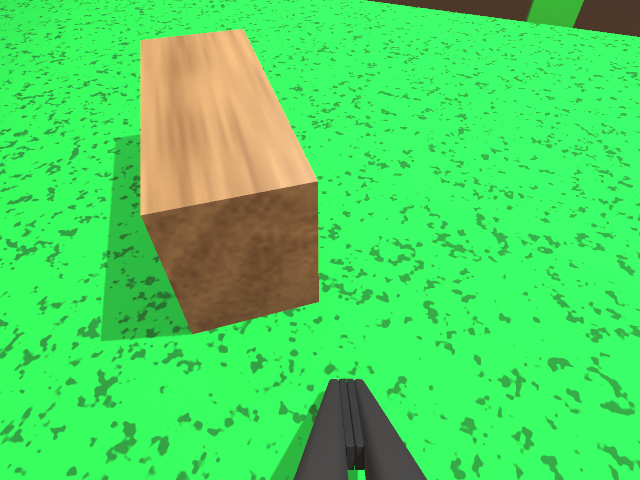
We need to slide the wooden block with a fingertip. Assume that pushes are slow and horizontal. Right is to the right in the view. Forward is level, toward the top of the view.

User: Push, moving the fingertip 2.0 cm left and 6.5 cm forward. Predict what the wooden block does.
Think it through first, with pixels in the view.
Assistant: The push goes from (346, 387) to (295, 246).
In the view, it goes mostly up.
The center of mass is at (221, 159). Projected to the push's height, it's at (230, 202).
The push's line passes right of the center of mass.
Pushing up, right of the center of mass, turns it counterclockwise.
Answer: It slides, and turns counterclockwise by about 5° (seen from above).
